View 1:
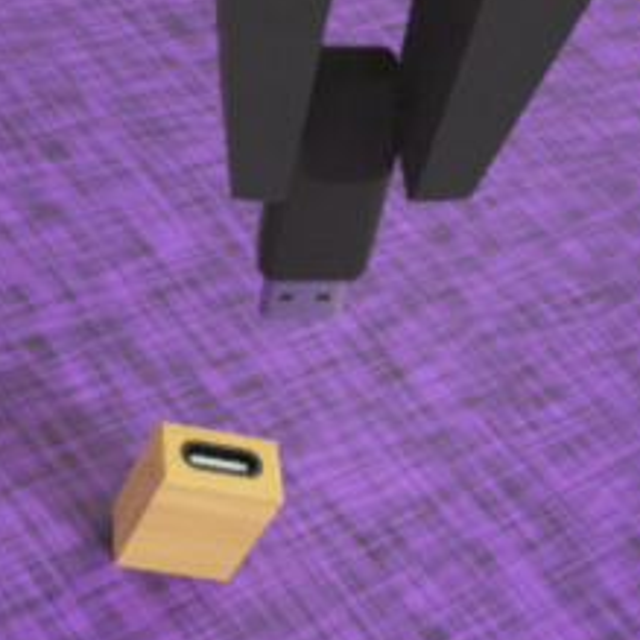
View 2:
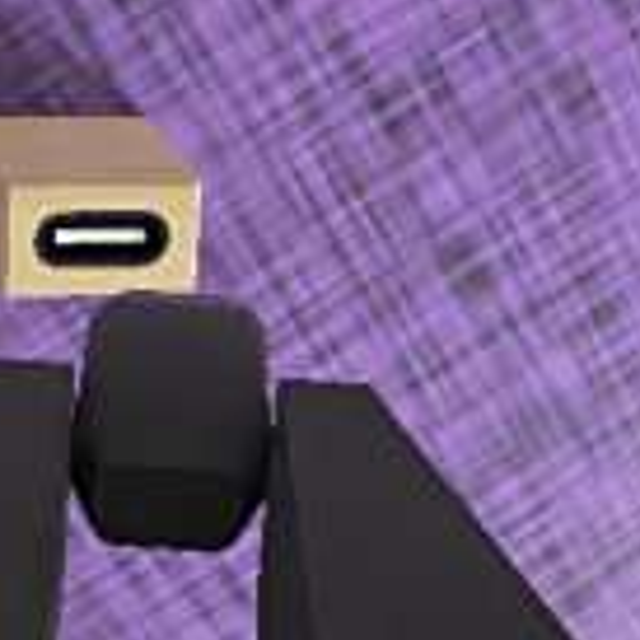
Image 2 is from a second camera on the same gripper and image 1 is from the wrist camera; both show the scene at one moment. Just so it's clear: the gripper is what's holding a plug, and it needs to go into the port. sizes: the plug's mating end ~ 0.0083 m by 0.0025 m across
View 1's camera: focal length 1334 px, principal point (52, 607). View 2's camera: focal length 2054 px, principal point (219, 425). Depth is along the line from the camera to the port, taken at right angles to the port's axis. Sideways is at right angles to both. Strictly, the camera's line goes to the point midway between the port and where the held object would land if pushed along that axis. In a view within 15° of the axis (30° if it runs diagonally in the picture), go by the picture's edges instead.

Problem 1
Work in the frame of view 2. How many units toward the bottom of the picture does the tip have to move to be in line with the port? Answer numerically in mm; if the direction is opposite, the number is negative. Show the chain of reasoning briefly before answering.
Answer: Tip at (178, 309), port at (102, 239)
Gap along the axis ≈ 21.4 mm
Pushed straight in, it lands at (104, 205)
Its miss has a component of 33.8 px toward the top of the picture
Scale that way ≈ 13.14 px/mm
Offset = 33.8 / 13.14 = 2.6 mm
Answer: +2.6
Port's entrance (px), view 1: (221, 459)
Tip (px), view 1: (298, 312)
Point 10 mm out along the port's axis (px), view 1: (256, 403)
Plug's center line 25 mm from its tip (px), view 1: (344, 103)
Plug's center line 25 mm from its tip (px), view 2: (169, 475)
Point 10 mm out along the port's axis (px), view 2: (134, 286)
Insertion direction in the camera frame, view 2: [-0.27, -0.40, 0.88]
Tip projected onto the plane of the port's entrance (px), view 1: (220, 441)
